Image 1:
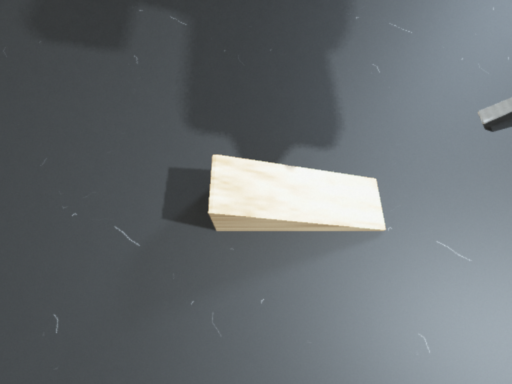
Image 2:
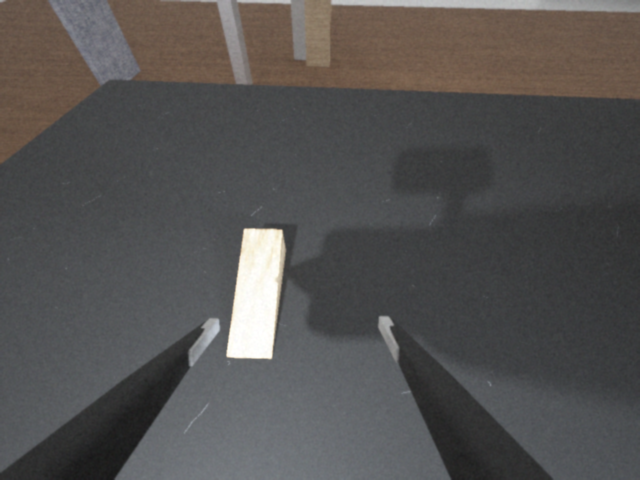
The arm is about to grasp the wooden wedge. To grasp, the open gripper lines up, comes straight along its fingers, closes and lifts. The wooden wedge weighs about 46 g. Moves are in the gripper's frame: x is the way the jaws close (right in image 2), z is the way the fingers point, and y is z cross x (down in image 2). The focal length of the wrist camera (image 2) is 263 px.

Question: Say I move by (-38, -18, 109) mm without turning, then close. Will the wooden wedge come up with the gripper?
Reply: Yes.

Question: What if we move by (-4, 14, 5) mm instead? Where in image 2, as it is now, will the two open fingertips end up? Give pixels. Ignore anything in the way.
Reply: (216, 343) and (368, 341)

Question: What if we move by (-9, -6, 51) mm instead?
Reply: (232, 285) and (350, 283)

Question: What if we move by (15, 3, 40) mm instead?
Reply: (262, 302) and (386, 300)

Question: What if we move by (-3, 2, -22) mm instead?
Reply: (195, 350) and (382, 347)

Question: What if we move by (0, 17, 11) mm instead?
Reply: (227, 343) and (373, 341)

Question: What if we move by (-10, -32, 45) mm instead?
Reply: (225, 252) and (350, 251)

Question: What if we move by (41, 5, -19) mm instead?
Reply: (289, 350) and (470, 347)

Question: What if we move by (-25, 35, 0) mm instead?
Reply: (178, 383) and (333, 381)
